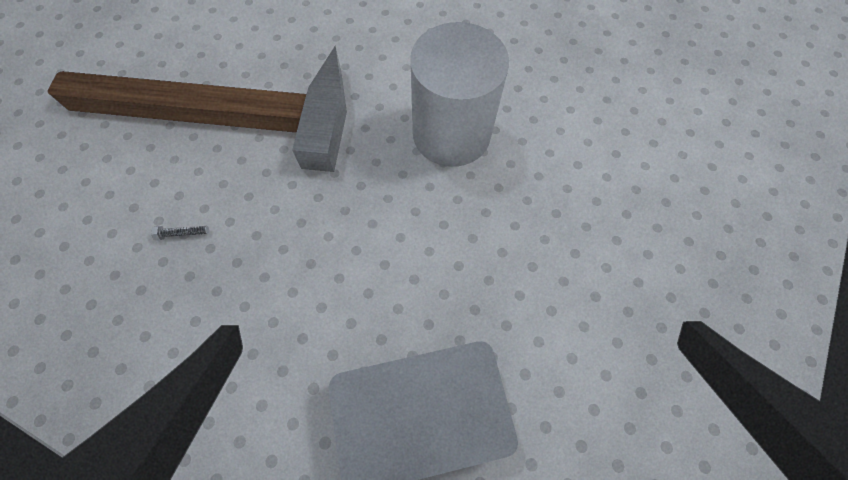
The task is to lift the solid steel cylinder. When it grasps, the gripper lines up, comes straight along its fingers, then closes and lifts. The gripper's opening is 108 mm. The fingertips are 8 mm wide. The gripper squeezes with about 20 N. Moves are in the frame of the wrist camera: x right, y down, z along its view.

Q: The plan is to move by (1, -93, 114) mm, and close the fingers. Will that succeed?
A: No.

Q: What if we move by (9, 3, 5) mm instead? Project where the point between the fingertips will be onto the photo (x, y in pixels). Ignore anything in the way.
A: (494, 340)

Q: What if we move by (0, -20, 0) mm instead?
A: (461, 251)
